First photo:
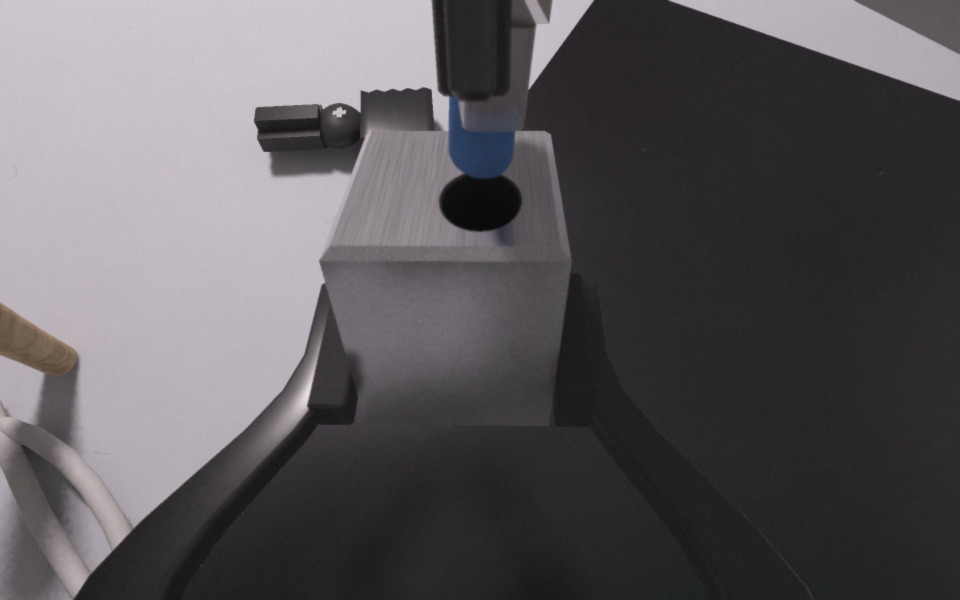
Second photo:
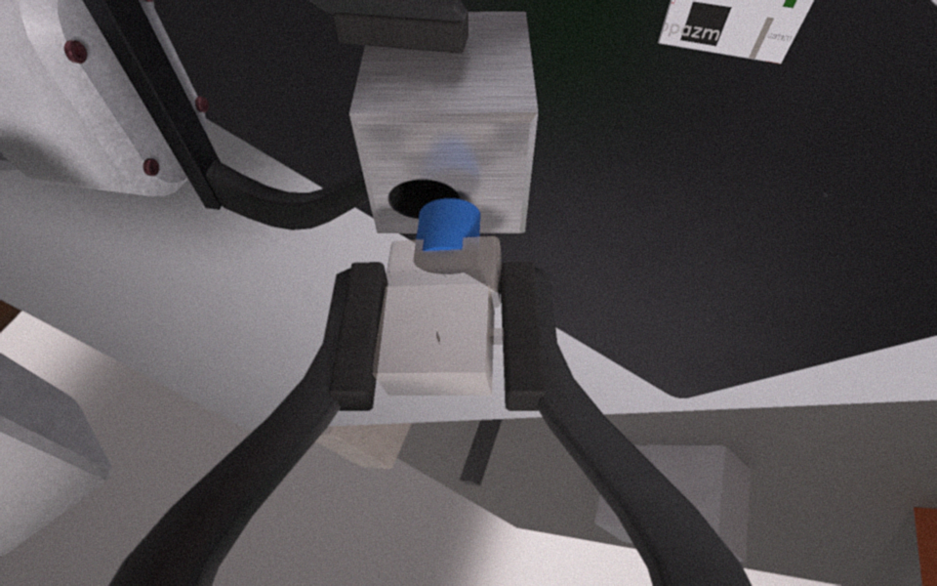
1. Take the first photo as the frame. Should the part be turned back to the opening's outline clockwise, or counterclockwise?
clockwise
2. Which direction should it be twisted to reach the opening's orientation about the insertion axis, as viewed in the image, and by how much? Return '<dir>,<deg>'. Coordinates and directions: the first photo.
clockwise,7
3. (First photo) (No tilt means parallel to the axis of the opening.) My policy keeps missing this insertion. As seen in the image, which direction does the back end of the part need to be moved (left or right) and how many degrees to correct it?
Left, 4 degrees
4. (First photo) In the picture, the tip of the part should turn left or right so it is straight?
right
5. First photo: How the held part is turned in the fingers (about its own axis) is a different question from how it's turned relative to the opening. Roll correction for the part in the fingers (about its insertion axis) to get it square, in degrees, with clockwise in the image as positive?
8°
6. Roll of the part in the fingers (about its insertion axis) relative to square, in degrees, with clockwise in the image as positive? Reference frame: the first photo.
-8°
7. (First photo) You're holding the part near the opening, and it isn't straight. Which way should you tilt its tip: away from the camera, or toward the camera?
toward
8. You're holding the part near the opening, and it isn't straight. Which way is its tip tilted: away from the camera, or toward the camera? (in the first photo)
away
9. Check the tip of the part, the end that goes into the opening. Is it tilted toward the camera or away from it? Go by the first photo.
Away from it
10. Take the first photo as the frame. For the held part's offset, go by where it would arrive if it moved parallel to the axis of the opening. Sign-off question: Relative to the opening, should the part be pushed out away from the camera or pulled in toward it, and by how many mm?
In toward the camera, 6 mm
